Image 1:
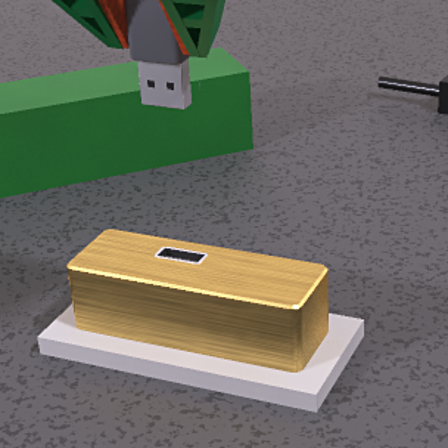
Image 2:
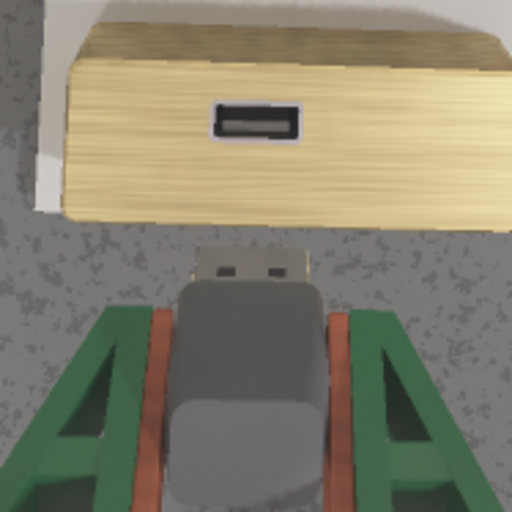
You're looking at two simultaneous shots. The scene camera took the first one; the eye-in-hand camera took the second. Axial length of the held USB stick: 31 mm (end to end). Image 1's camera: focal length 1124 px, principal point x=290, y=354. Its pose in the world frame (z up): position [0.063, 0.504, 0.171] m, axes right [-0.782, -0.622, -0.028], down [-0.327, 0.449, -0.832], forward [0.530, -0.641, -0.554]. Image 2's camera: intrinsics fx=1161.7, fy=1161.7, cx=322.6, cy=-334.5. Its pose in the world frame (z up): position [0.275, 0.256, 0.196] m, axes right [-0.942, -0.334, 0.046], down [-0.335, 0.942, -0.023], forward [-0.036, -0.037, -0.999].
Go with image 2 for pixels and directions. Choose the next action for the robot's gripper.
It's lined up and straight, so guide it straight in.
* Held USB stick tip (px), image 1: x=166, y=104
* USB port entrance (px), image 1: x=181, y=255
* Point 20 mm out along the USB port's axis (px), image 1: x=174, y=187
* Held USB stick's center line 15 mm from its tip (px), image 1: x=161, y=44
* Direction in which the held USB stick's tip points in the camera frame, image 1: [0.03, 0.83, 0.56]
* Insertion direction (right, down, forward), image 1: [0.03, 0.83, 0.55]
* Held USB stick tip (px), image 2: x=251, y=266
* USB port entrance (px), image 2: x=256, y=122
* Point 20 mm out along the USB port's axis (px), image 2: x=254, y=179
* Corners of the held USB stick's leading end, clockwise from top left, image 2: x=197, y=244, x=307, y=247, x=305, y=289, x=195, y=286
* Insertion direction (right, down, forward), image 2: [-0.05, 0.02, 1.00]
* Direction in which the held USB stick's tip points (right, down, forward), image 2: [-0.05, 0.02, 1.00]
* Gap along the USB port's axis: 42.7 mm
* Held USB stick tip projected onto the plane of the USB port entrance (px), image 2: x=256, y=121
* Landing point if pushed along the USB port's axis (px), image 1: x=181, y=255
